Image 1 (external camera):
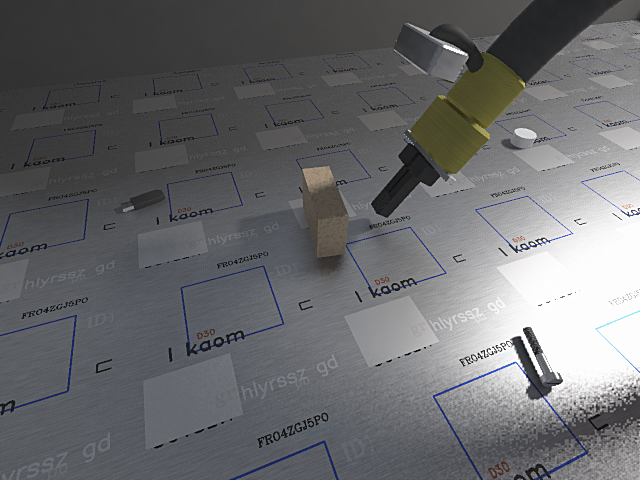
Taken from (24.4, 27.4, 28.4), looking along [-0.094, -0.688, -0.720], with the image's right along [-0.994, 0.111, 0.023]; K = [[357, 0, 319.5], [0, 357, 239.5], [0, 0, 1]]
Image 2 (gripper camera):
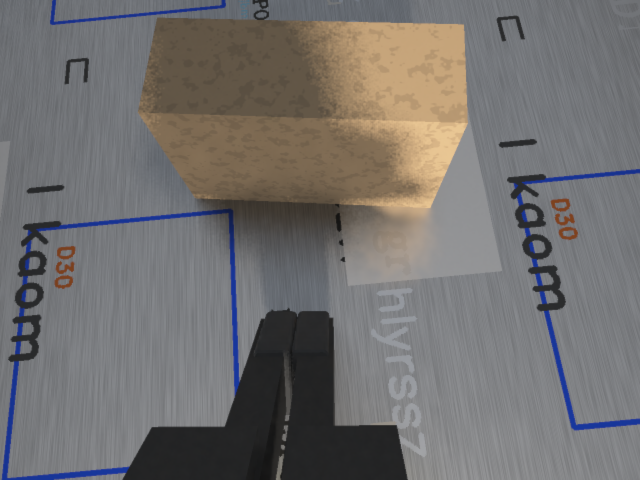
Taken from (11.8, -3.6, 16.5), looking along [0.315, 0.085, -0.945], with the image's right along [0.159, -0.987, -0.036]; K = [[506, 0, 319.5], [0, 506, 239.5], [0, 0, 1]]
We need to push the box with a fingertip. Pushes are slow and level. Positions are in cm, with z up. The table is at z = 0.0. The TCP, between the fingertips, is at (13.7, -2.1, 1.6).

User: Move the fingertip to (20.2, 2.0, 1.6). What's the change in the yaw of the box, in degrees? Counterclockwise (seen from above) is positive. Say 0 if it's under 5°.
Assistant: -30
